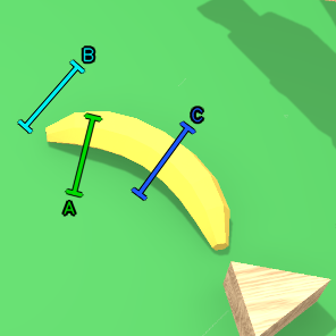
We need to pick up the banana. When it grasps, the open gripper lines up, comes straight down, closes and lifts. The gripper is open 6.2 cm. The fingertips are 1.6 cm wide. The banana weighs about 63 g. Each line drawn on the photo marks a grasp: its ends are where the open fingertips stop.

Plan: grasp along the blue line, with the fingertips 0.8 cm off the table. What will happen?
It's held firmly, and lifts cleanly.
